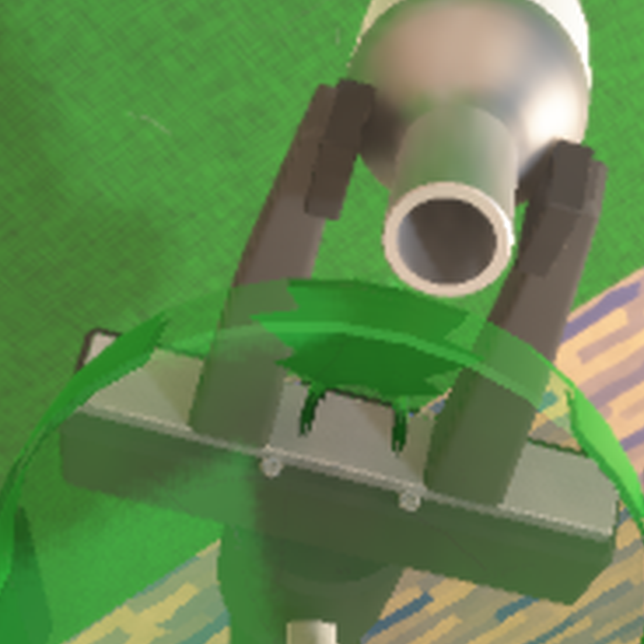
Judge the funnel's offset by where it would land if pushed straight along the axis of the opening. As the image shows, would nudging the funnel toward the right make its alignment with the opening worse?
No
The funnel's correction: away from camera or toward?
Away from the camera.
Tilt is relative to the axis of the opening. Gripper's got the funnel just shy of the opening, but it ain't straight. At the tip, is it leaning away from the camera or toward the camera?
Away
